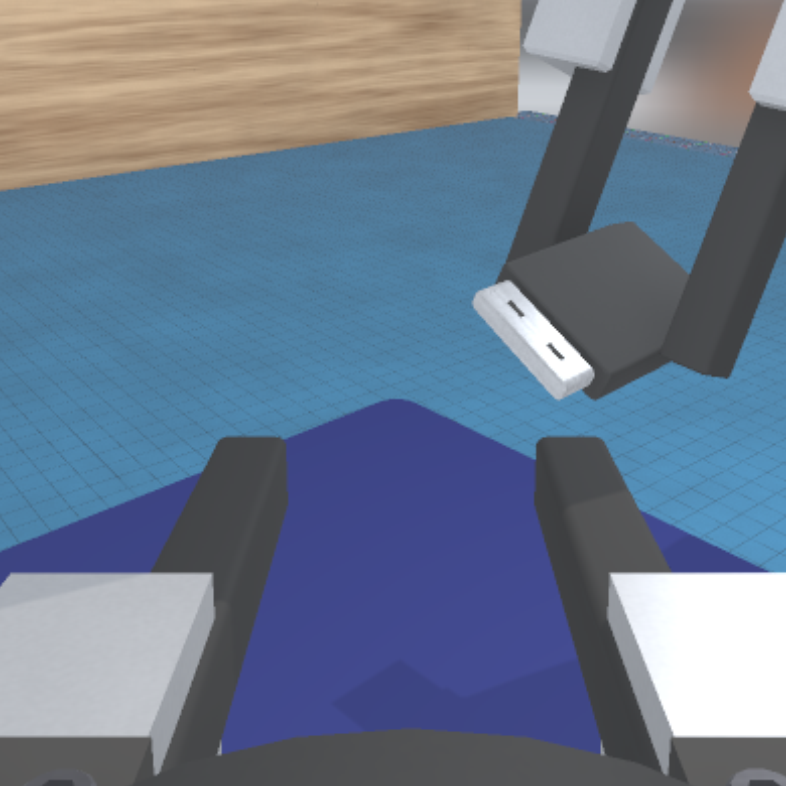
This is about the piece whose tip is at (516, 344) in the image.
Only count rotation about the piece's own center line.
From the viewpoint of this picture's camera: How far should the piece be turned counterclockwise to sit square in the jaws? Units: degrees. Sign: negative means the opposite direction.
23.5
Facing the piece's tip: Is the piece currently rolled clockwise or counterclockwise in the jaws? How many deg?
23.5° clockwise
